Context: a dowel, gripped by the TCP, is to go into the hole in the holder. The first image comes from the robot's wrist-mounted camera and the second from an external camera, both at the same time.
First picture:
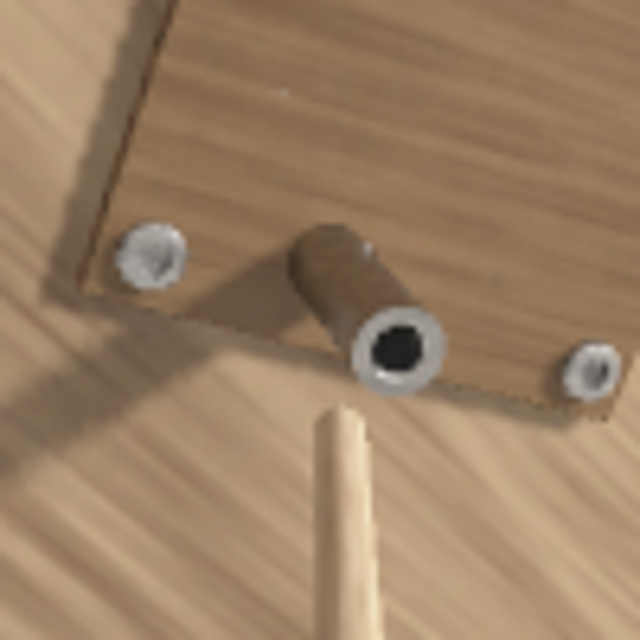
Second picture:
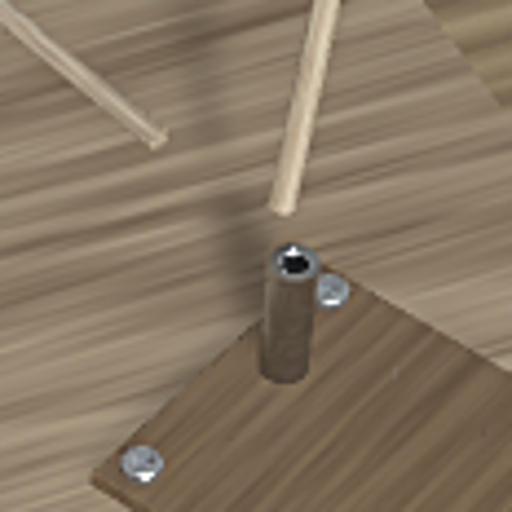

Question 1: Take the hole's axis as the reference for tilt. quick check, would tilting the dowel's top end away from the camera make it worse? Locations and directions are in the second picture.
yes

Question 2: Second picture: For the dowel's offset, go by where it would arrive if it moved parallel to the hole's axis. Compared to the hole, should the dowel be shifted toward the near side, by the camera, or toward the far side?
Toward the near side, 7.2 mm.

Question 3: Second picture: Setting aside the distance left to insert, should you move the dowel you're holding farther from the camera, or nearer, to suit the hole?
Nearer

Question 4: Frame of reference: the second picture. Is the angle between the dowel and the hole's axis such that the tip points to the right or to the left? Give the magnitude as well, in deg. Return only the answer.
5° left

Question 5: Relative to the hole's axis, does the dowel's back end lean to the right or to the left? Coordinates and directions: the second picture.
Right
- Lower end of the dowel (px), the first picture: (339, 431)
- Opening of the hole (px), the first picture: (399, 352)
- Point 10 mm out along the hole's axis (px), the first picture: (437, 399)
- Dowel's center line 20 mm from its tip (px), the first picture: (344, 543)
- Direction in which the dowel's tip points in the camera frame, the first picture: [-0.08, -0.28, 0.96]
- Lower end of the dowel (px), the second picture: (281, 206)
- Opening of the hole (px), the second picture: (294, 262)
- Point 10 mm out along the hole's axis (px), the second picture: (299, 216)
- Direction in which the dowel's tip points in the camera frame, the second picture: [-0.12, 0.82, 0.56]
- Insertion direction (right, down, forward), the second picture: [0.01, 0.68, 0.73]
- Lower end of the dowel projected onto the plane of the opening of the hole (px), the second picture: (278, 227)
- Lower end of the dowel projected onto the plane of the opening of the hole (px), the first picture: (325, 408)
